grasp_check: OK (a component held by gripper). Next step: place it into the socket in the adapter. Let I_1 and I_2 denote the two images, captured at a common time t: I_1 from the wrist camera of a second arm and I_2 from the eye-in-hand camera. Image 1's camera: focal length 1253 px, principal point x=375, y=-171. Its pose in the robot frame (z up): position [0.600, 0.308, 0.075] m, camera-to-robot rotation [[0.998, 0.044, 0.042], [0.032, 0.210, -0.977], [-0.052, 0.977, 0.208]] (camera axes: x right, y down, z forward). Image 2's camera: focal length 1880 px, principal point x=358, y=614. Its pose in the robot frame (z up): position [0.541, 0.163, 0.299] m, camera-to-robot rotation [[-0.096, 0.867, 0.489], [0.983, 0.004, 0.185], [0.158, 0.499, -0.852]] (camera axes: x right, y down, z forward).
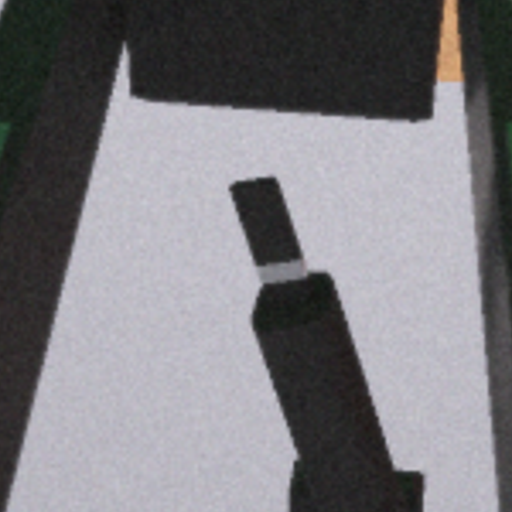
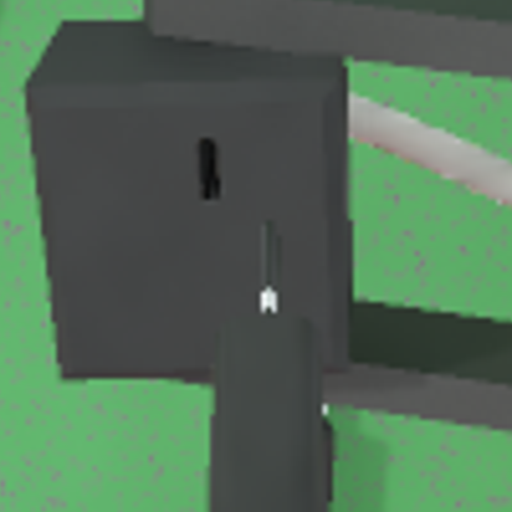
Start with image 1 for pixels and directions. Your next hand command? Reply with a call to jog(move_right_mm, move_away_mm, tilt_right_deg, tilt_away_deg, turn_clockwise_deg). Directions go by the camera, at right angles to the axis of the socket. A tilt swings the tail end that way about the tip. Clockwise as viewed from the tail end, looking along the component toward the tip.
jog(-1.4, 6.8, -15, 5, 0)
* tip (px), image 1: x=252, y=182
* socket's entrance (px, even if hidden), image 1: x=235, y=48
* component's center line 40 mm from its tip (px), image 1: x=349, y=469
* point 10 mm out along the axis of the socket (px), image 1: x=237, y=127
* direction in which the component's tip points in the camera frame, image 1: [-0.25, -0.92, -0.31]
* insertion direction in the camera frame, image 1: [0.02, -0.93, -0.37]
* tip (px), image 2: x=271, y=244
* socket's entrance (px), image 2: x=209, y=170
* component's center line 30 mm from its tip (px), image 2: x=266, y=476
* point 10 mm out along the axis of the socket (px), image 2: x=199, y=206
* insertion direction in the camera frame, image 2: [0.02, -0.52, 0.85]
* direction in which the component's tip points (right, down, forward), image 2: [-0.02, -0.74, 0.68]
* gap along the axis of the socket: 12.2 mm
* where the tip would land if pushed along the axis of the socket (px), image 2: x=278, y=198
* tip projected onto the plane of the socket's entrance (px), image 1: x=250, y=84
